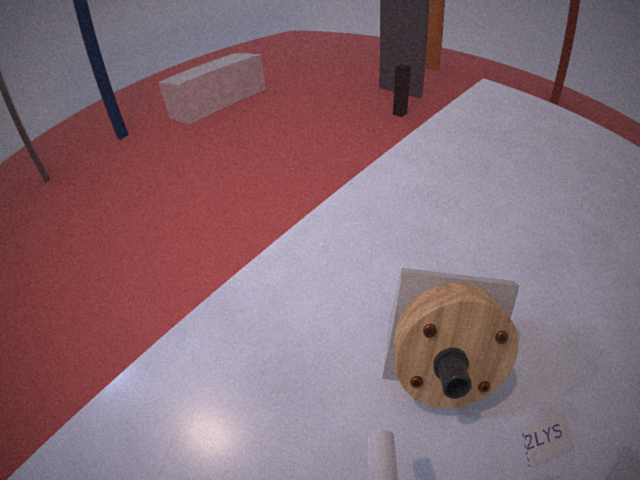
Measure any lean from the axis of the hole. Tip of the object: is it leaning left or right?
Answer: Left.
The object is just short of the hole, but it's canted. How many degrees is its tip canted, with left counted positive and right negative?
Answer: +5°
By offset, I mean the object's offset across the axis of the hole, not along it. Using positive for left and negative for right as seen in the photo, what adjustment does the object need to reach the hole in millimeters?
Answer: -29.8 mm
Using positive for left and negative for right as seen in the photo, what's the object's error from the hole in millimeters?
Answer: +29.8 mm
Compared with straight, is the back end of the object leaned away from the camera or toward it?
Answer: Away from the camera
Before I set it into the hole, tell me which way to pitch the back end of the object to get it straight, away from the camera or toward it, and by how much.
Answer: Toward the camera by 11°
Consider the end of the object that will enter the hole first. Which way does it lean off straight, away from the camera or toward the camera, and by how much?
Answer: Toward the camera, 11°
